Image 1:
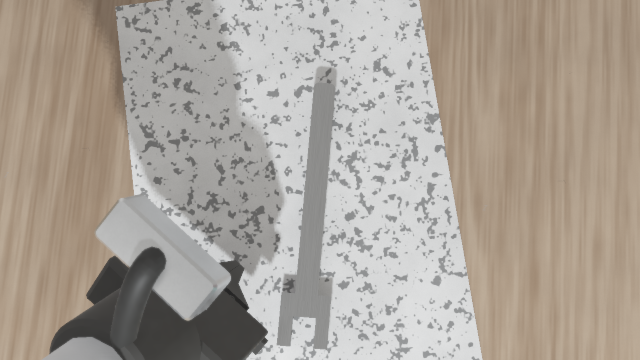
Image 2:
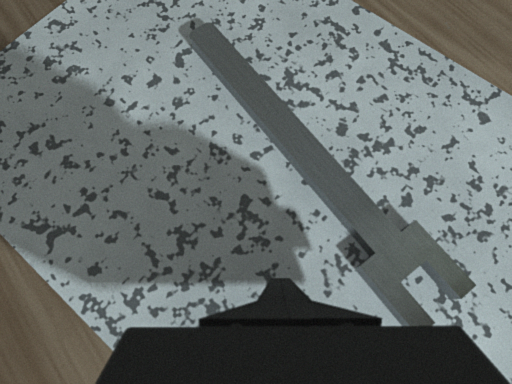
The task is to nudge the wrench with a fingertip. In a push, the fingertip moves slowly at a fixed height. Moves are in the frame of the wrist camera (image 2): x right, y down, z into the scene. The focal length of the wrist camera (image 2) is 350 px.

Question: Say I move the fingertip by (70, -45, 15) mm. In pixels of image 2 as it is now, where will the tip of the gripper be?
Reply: (416, 186)

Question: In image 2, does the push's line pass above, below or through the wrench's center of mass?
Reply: Below it

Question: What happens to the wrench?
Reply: It slides, and turns counterclockwise by about 25° (seen from above).

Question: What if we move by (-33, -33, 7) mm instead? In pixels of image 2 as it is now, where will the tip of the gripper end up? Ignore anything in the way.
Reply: (211, 211)

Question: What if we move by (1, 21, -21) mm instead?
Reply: (286, 347)
